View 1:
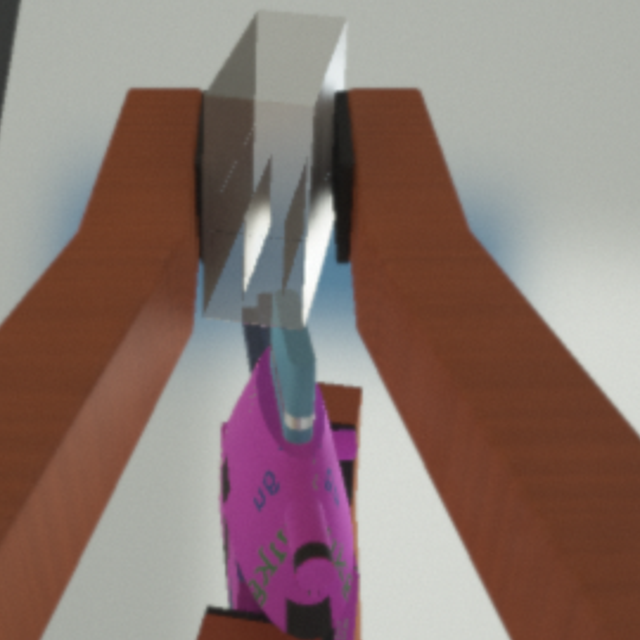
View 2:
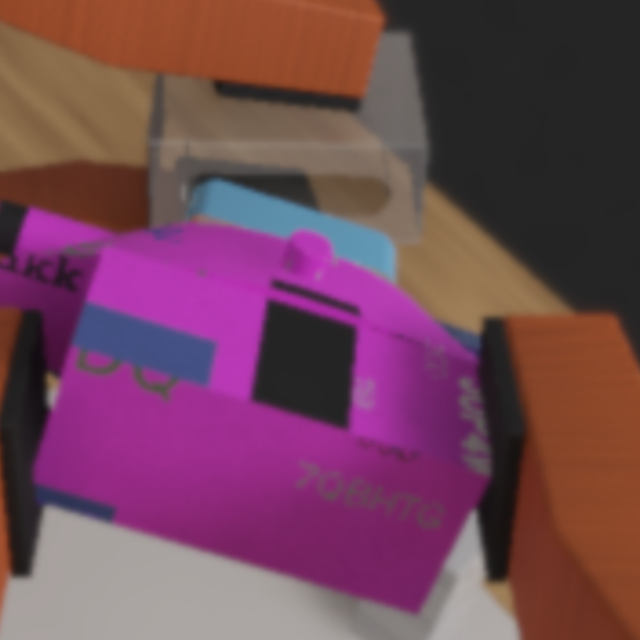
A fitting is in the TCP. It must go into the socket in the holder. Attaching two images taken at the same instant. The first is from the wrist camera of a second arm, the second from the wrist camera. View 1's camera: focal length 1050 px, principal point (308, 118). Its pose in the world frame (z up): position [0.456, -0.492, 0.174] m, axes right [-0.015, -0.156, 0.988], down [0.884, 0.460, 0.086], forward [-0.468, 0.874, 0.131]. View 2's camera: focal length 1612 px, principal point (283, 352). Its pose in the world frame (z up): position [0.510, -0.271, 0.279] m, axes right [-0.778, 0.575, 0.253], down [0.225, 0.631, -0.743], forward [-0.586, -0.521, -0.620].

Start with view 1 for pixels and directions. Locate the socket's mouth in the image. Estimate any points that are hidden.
(275, 260)

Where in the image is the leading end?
(294, 325)

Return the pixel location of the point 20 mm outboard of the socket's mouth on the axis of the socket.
(270, 387)

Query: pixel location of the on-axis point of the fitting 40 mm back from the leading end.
(279, 569)

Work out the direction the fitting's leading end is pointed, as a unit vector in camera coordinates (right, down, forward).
[0.06, -0.94, -0.34]

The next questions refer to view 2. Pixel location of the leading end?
(295, 221)

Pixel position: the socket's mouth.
(286, 194)

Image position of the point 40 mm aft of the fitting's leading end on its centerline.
(253, 483)

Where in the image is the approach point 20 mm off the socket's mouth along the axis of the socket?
(287, 300)

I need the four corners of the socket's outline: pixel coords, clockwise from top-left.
(182, 173), (390, 176), (387, 216), (183, 213)

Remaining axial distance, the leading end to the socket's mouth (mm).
10 mm

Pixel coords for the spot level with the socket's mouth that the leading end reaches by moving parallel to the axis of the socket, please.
(294, 171)

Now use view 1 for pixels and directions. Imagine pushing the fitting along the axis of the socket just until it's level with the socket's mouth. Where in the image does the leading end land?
(297, 260)

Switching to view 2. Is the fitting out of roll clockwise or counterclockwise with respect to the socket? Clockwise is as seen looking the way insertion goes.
clockwise

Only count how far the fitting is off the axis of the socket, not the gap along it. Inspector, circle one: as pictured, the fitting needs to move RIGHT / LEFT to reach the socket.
Left

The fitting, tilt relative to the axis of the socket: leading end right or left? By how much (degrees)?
right, 5°

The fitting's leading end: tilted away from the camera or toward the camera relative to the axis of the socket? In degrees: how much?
0°

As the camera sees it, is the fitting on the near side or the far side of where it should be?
the near side

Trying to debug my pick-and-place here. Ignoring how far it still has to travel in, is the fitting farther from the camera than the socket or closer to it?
Closer

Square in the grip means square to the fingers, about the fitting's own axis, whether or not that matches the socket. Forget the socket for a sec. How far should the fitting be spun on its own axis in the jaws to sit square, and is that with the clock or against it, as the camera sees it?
17 degrees against the clock

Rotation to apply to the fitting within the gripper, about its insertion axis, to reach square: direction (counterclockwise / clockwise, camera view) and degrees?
counterclockwise, 17°

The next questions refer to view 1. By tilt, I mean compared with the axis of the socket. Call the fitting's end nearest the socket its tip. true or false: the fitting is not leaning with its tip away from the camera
false

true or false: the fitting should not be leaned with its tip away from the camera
true
